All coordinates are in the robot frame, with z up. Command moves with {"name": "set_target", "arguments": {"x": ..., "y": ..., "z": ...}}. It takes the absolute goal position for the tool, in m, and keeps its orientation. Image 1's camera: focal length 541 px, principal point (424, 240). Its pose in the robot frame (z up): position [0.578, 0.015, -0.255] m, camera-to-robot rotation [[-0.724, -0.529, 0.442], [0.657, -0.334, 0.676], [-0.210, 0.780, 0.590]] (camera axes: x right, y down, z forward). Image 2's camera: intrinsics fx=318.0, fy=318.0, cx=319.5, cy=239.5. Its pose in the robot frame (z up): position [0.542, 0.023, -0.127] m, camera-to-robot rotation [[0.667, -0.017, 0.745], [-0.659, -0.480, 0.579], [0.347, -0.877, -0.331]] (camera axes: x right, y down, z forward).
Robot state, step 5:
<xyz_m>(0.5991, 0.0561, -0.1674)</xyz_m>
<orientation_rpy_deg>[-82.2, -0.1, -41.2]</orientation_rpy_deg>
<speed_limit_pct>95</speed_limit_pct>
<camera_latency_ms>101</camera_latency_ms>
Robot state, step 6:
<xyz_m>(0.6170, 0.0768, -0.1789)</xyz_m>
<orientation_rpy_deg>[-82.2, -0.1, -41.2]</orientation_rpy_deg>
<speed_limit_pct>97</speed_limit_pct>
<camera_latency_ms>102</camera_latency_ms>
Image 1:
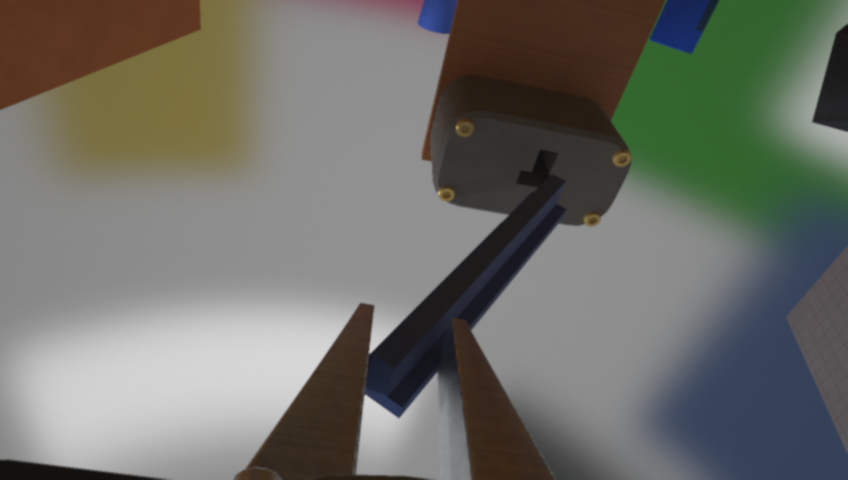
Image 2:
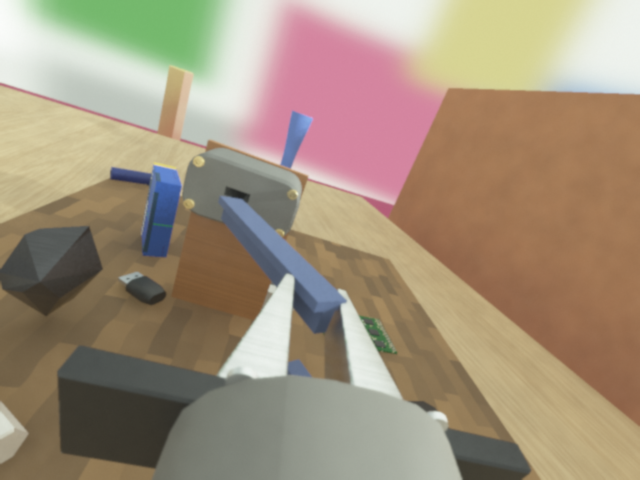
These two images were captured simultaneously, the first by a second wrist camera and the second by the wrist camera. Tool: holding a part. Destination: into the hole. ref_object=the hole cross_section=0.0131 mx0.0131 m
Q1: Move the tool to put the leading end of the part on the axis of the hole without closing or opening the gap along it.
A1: {"name": "set_target", "arguments": {"x": 0.6172, "y": 0.0767, "z": -0.1790}}

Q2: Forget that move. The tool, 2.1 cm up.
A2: {"name": "set_target", "arguments": {"x": 0.6170, "y": 0.0768, "z": -0.1579}}

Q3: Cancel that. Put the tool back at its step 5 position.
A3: {"name": "set_target", "arguments": {"x": 0.5991, "y": 0.0561, "z": -0.1674}}
